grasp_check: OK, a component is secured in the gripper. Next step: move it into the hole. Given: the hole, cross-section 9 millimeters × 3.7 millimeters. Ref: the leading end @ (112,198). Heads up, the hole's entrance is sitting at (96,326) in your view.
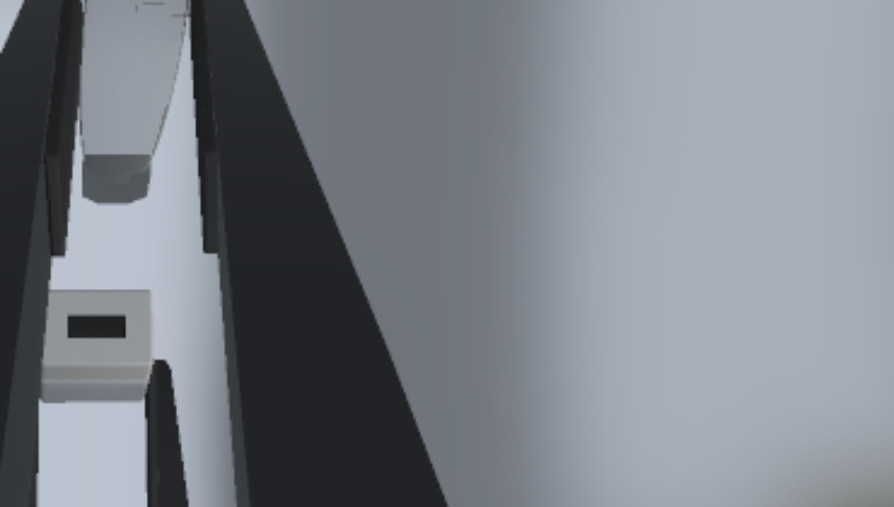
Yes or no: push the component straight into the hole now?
Yes. It's lined up and straight, so push it straight in.
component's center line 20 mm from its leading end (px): (120,131)
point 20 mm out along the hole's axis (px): (101,285)
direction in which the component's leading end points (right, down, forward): [-0.08, 0.47, 0.88]
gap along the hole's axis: 53.4 mm
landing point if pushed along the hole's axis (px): (97,326)
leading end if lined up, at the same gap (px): (112,198)
